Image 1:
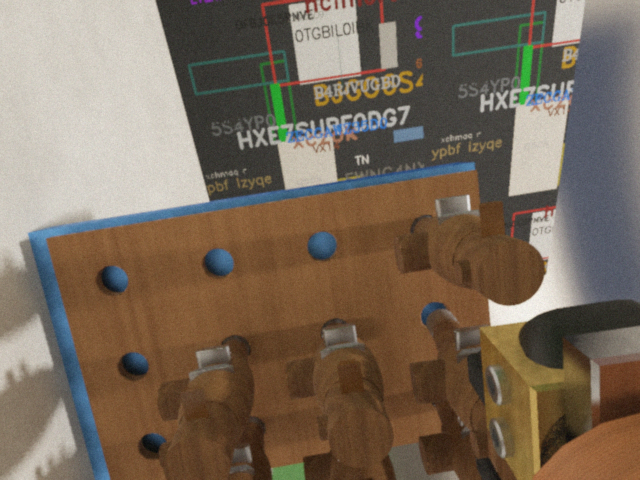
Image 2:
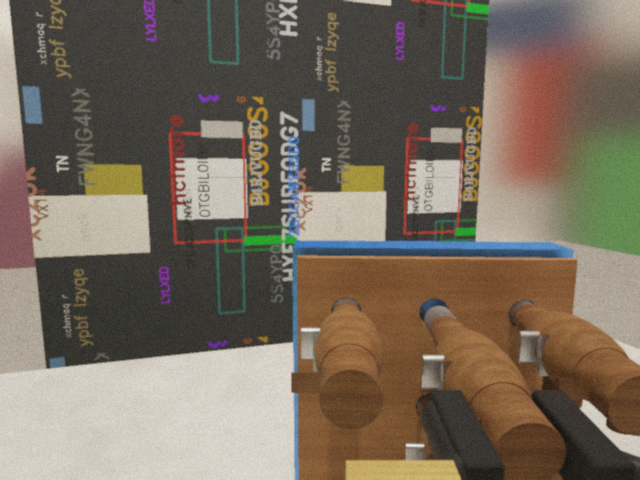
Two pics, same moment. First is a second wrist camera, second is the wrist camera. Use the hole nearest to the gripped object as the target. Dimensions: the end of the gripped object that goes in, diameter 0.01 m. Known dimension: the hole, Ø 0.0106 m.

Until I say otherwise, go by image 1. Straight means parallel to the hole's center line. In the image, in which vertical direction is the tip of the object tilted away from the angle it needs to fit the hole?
Up
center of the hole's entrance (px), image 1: (435, 316)
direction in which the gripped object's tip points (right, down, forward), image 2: [0.00, -0.22, 0.98]
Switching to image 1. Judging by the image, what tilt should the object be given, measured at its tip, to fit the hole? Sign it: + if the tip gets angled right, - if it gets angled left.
-3.2°
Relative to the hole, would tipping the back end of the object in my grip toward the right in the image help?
Yes
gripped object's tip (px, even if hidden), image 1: (439, 320)
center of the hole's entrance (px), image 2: (434, 313)
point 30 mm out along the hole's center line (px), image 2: (456, 345)
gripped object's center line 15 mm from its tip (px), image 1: (451, 338)
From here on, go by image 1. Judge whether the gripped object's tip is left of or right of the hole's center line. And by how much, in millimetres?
0 mm
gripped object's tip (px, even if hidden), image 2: (437, 317)
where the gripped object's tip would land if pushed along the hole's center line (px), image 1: (435, 316)
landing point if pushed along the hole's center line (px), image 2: (434, 313)
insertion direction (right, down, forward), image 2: [0.04, -0.16, 0.99]
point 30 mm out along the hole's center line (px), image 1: (467, 350)
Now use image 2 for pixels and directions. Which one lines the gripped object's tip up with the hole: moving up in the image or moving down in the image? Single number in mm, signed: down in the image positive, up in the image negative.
0
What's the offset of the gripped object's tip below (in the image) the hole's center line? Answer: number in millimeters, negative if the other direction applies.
0
